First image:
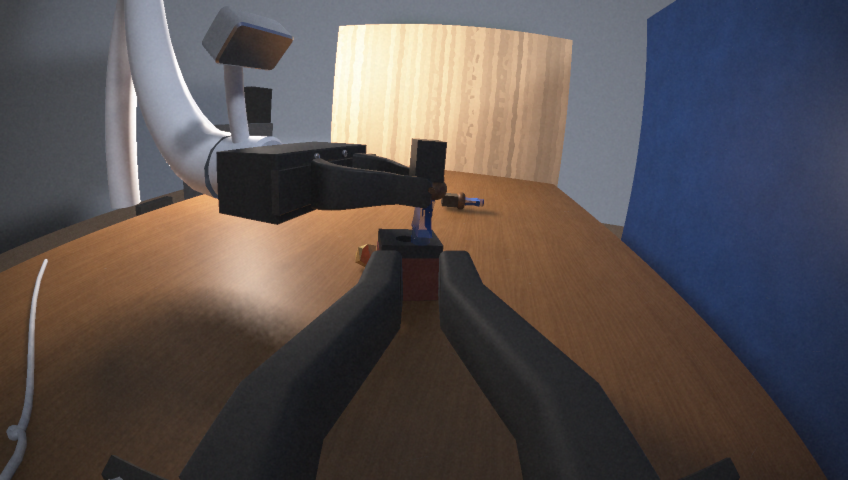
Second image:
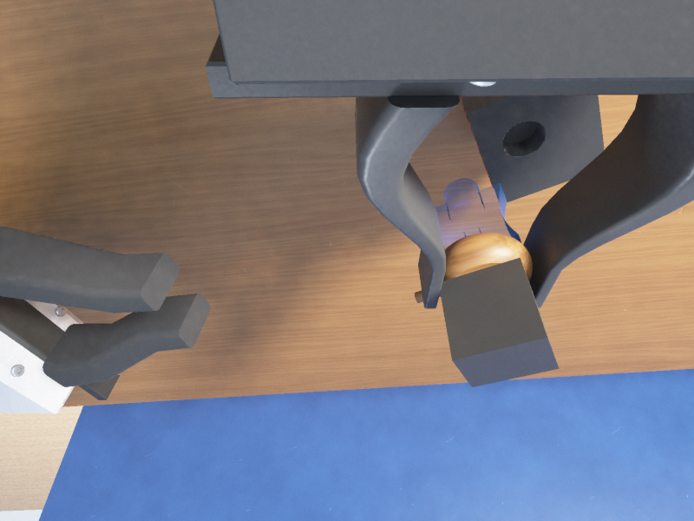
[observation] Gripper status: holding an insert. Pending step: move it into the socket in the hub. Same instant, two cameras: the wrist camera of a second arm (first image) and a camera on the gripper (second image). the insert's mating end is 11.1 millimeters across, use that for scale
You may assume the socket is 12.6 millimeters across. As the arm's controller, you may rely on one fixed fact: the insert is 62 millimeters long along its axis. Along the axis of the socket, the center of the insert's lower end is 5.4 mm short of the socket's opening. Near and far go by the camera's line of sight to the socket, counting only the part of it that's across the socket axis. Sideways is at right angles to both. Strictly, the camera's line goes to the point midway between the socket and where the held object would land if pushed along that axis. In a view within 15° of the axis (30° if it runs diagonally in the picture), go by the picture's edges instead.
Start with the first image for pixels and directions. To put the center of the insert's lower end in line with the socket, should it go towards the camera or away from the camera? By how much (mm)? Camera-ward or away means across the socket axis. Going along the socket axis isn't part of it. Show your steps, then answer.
The first image: tip at (420, 242), socket at (405, 238)
The second image: tip at (461, 191), socket at (524, 139)
Let g be the gap along the axis, d the offset away from the first image's camera, and s the offset to the right in the first image
s ≈ 9.8 mm
In the first image it looks -1.8 mm out along the axis: 0.95 g + 0.32 d - 0.01 s = -1.8
In the second image it looks -23.1 mm across the axis (right is positive): 0.96 d - 0.29 s = -23.1
Solving: g = 5.3 mm, d = -21.1 mm
Answer: 21.1 mm away
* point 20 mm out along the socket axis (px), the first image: (407, 209)
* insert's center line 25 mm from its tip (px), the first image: (423, 202)
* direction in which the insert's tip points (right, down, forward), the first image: [-0.08, 0.95, 0.31]
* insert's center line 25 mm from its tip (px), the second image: (475, 247)
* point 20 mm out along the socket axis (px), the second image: (543, 181)
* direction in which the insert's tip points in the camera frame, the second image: [-0.01, -0.76, 0.65]
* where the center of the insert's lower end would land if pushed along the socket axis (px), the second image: (458, 180)
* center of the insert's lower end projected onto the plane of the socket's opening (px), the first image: (419, 250)
